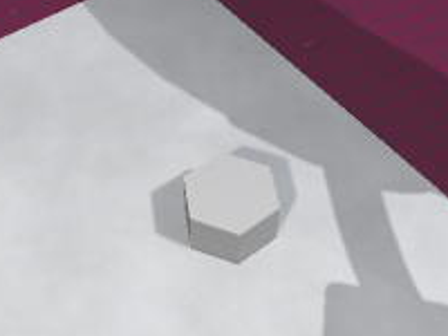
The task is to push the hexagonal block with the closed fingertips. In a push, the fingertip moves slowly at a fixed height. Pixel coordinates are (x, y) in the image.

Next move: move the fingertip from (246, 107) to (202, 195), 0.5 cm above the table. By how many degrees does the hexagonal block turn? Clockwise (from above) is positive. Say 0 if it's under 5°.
-38
